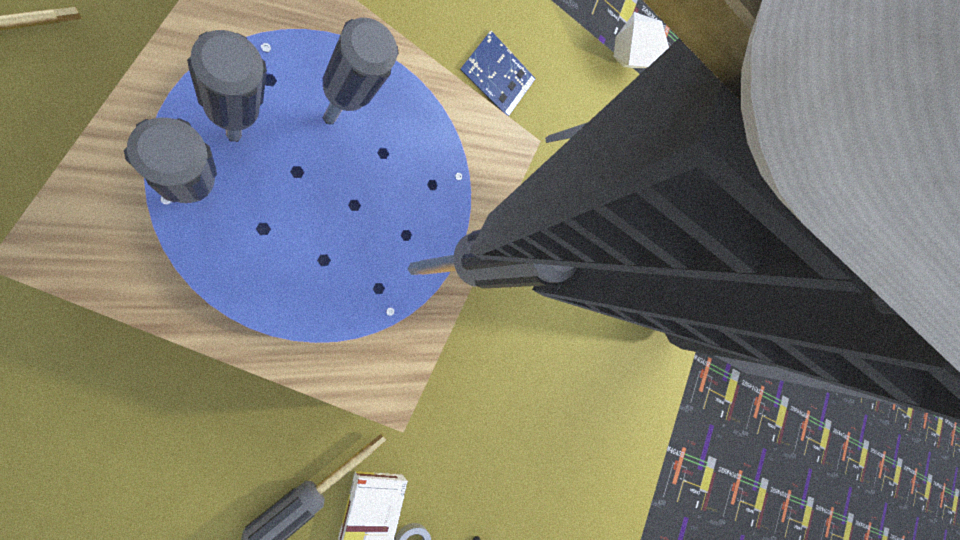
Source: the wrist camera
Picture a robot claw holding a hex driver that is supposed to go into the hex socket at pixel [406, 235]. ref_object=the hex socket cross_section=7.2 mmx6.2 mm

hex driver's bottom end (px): (413, 268)
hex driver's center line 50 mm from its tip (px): (470, 260)
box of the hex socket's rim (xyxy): [400, 229, 412, 240]
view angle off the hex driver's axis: 25.7°
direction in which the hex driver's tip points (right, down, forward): [-0.54, 0.08, 0.84]
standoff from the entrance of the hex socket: 43.3 mm
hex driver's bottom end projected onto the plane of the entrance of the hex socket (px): (388, 268)
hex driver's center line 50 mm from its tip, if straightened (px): (456, 268)

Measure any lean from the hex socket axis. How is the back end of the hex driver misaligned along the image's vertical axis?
Tilted up

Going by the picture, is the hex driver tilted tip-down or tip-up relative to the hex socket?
tip-down

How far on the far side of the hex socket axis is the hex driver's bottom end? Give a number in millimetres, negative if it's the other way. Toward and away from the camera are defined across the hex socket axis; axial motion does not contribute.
-12.6

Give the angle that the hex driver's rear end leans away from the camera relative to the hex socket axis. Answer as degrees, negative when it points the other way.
7.3

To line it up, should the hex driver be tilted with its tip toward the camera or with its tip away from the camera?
Tilt it 7.3° with its tip away from the camera.
